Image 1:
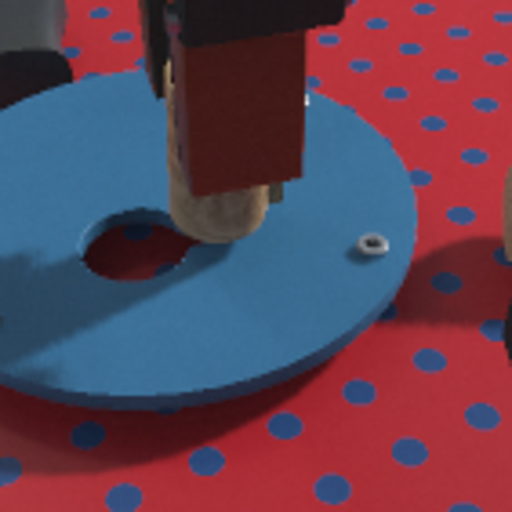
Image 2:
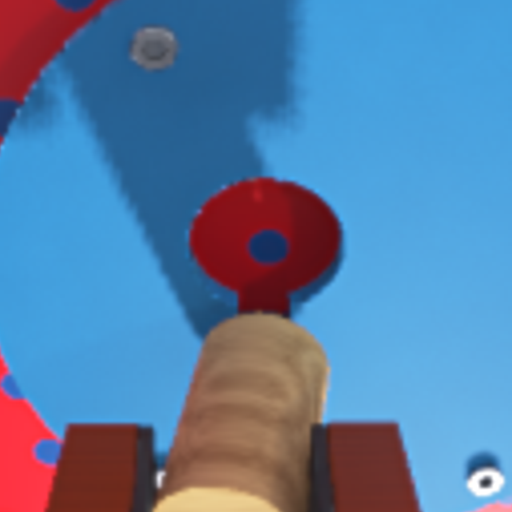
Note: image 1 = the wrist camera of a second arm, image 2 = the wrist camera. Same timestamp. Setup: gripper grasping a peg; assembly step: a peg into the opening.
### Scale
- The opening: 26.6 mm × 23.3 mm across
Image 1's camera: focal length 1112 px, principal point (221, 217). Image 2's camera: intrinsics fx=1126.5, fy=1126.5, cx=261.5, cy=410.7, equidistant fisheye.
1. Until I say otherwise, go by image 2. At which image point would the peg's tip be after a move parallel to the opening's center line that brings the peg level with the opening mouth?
(263, 344)
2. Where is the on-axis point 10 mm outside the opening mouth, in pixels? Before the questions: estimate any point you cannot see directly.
(267, 283)
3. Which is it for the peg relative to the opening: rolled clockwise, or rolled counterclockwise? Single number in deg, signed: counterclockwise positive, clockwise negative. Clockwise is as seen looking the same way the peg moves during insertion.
4
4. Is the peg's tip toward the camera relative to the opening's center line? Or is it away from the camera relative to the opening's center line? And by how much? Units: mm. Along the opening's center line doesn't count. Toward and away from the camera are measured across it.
Away, 18.1 mm
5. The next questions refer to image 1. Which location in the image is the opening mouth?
(134, 243)
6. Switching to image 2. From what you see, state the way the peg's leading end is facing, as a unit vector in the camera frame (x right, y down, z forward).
[0.15, -0.65, 0.75]
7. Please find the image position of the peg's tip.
(264, 366)
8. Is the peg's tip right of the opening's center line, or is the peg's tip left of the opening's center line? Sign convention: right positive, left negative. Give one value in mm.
-1.0
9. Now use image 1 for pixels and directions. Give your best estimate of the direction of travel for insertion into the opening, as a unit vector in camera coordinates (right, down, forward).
[0.04, 0.77, 0.63]
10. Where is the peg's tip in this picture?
(217, 206)
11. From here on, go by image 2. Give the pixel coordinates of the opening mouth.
(265, 247)
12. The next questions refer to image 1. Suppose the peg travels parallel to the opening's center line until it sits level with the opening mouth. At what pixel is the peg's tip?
(218, 227)
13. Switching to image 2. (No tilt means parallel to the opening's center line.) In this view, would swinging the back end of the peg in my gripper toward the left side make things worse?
Yes
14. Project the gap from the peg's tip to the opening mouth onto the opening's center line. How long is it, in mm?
5.9 mm
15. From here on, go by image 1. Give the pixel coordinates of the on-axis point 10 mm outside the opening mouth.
(130, 206)
